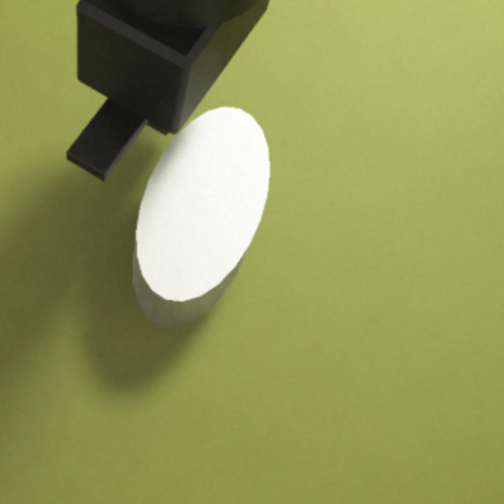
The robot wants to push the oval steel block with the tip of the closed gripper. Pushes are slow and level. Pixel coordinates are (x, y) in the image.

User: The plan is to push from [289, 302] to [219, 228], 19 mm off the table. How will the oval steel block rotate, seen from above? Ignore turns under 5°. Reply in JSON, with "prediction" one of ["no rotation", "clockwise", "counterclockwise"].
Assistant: {"prediction": "no rotation"}
